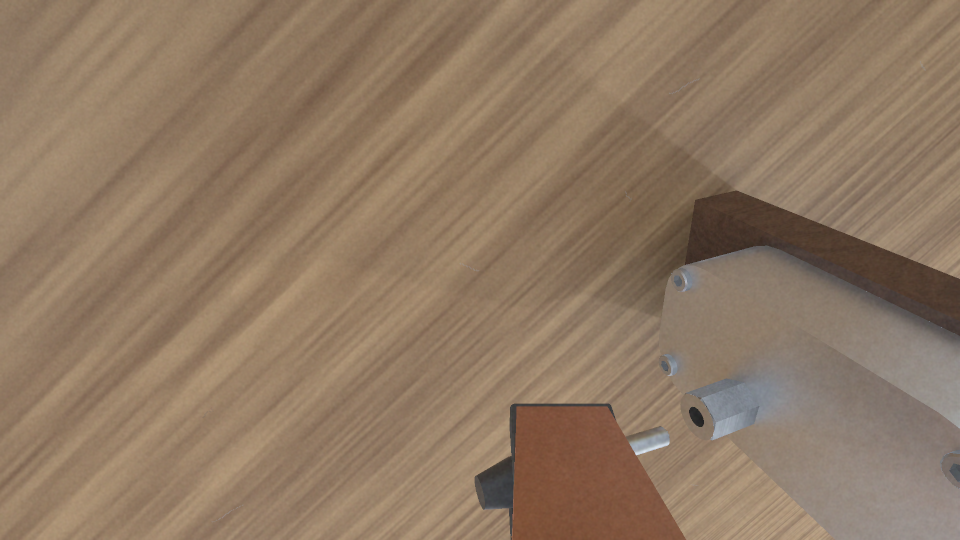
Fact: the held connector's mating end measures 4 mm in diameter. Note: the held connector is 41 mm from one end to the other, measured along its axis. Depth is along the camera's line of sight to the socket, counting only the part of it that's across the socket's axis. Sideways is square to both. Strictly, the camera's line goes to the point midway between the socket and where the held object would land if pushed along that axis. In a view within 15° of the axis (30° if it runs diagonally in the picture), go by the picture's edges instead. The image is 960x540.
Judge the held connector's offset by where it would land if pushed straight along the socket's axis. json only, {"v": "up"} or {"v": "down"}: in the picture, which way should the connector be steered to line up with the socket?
{"v": "up"}

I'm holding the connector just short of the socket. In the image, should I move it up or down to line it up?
up

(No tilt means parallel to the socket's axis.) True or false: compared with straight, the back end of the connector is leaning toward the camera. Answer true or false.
true

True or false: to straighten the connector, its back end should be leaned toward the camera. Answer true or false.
false

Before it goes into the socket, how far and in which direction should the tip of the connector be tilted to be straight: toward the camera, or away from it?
3° toward the camera

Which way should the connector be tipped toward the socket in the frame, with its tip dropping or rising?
rising
